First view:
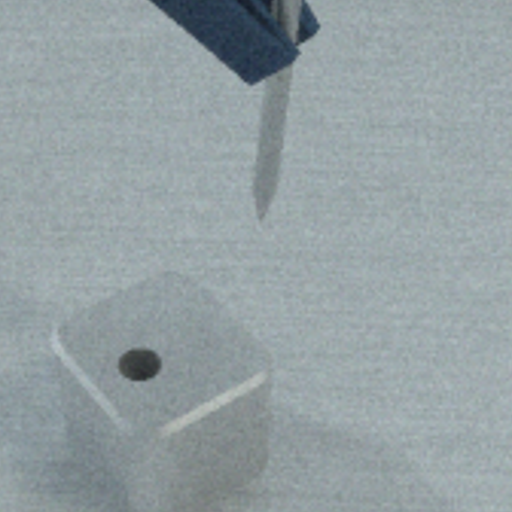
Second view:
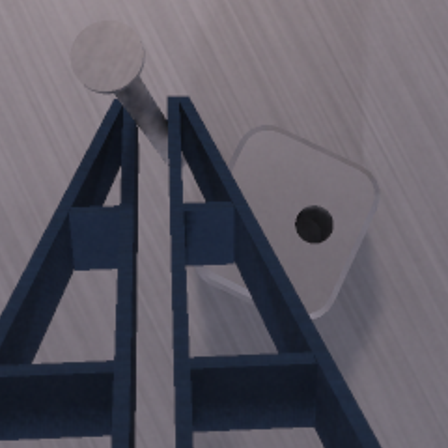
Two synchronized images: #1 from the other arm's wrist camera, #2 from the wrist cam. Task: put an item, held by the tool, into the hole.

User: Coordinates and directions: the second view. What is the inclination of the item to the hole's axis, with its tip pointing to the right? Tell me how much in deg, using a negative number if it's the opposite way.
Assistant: 6
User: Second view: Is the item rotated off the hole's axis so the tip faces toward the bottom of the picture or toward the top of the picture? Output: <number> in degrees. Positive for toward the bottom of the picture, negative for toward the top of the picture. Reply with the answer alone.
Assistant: 3
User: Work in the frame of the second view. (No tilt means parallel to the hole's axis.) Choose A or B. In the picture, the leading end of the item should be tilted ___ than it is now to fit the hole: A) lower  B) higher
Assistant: B
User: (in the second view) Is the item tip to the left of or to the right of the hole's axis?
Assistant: Left
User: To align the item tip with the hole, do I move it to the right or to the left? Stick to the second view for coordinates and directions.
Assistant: Right
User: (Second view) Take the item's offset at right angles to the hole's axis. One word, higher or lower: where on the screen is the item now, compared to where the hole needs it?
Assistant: higher
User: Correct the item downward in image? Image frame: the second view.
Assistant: Yes
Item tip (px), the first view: (260, 220)
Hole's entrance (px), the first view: (139, 364)
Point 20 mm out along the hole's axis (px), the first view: (130, 263)
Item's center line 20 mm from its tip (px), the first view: (275, 102)
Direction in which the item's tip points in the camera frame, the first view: [-0.02, 0.69, 0.72]
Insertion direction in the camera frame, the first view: [0.08, 0.64, 0.76]
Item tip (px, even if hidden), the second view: (181, 164)
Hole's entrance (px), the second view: (314, 224)
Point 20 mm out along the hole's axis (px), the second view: (326, 212)
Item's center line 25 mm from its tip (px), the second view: (157, 130)
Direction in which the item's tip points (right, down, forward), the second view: [0.11, 0.20, 0.97]
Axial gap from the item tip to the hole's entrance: 14.0 mm
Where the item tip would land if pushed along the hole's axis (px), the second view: (182, 176)
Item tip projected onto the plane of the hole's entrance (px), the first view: (259, 289)
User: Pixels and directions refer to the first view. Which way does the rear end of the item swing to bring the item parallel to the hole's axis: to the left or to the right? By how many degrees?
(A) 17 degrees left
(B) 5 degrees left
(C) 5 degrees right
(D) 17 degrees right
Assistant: B
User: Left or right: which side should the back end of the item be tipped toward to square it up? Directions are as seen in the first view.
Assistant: Left
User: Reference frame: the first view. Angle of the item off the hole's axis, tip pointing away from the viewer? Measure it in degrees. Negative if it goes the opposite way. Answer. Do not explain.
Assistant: -4
